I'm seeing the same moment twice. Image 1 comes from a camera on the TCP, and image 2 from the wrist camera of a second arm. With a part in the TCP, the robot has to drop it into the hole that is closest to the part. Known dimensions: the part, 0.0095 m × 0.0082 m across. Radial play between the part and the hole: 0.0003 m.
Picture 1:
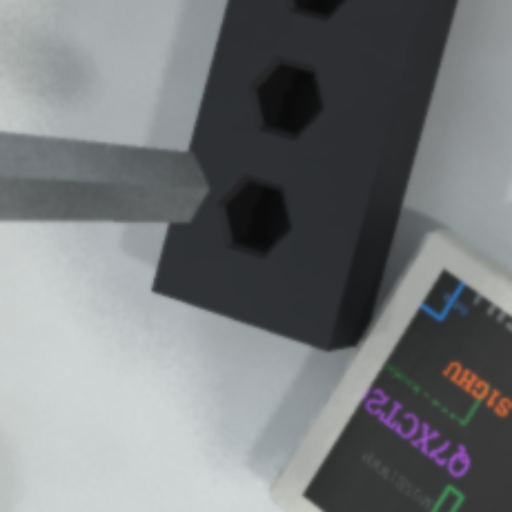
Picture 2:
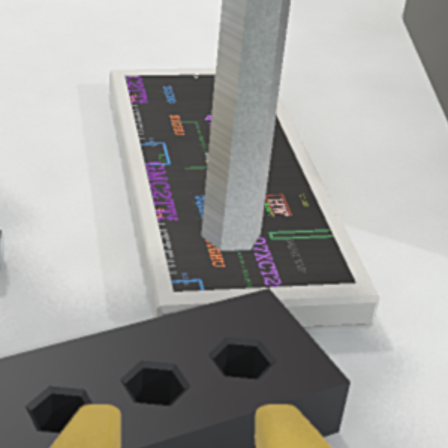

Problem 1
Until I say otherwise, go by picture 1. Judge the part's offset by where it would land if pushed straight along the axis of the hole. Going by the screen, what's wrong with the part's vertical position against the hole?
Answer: It's high
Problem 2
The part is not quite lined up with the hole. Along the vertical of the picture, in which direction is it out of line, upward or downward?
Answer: Upward
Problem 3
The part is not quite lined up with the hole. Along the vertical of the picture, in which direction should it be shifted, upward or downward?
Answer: Downward
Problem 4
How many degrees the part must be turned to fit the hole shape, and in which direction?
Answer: 12° clockwise
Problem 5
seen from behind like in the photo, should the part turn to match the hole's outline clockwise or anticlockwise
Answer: clockwise
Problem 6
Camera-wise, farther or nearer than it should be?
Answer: Nearer
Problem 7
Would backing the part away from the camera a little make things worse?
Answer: No
